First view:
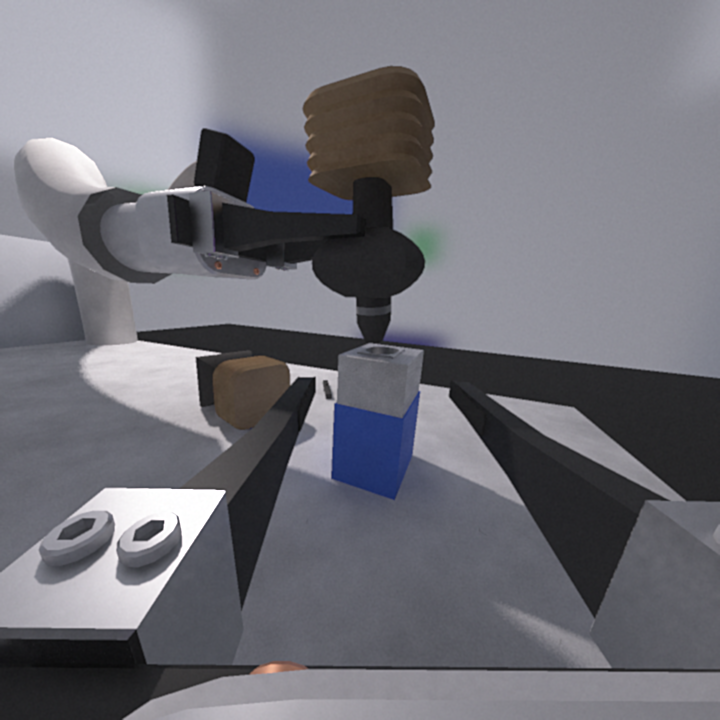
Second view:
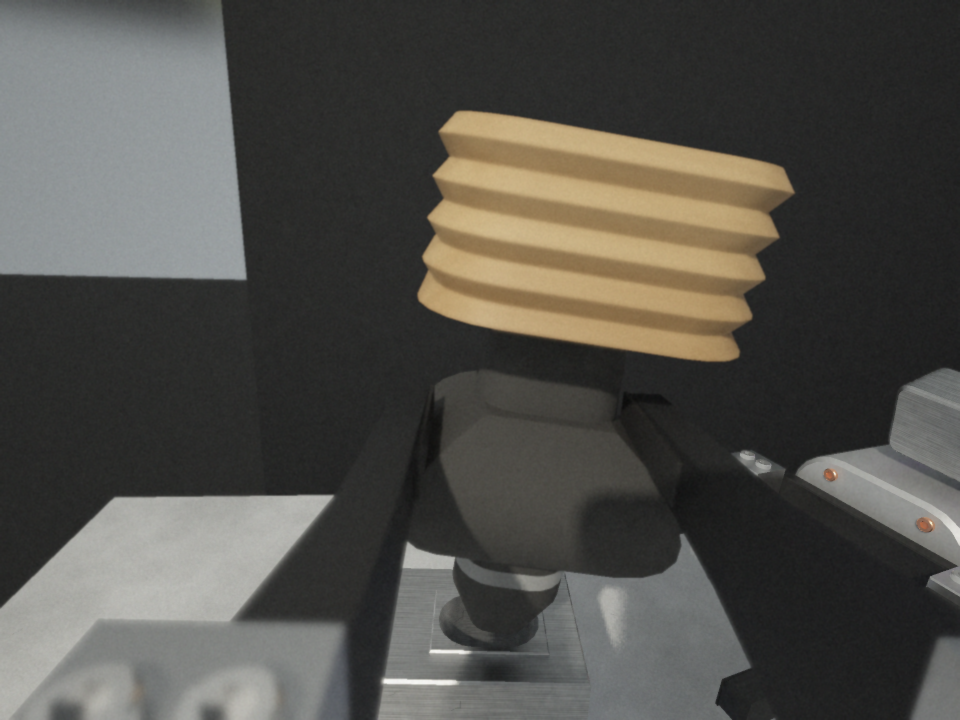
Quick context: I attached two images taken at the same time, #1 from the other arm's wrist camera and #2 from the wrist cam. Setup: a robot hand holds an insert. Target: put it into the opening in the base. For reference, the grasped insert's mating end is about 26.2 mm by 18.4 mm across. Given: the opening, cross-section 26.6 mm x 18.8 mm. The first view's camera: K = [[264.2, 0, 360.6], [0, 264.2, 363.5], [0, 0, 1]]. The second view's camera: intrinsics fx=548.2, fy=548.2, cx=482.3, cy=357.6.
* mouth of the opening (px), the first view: (382, 350)
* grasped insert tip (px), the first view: (374, 340)
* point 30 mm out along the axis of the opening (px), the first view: (386, 301)
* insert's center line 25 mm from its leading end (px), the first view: (373, 299)
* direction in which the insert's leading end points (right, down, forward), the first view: [0.02, 0.94, 0.34]
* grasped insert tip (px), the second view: (496, 617)
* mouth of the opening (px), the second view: (488, 619)
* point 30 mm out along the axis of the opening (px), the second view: (493, 521)
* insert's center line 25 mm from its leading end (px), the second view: (514, 536)
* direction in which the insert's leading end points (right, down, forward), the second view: [-0.16, 0.93, 0.33]
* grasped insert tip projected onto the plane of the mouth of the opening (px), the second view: (495, 635)
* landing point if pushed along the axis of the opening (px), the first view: (373, 349)

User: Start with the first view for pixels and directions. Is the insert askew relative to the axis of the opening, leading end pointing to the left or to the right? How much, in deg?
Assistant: 4 deg right

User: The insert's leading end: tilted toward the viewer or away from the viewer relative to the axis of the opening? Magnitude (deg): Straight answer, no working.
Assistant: 6 deg away

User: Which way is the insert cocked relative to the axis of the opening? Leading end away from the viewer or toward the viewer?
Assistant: away

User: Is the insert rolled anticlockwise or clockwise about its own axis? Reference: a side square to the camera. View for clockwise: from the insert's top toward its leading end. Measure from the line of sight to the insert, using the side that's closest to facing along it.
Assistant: clockwise

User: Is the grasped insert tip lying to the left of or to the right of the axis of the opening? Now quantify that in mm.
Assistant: 5.6 mm left

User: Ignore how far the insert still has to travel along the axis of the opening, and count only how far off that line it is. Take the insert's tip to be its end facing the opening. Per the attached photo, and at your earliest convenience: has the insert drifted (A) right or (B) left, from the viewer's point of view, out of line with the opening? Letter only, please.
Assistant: B

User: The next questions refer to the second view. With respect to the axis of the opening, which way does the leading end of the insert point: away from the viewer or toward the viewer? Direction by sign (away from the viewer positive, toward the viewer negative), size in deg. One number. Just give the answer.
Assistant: 2
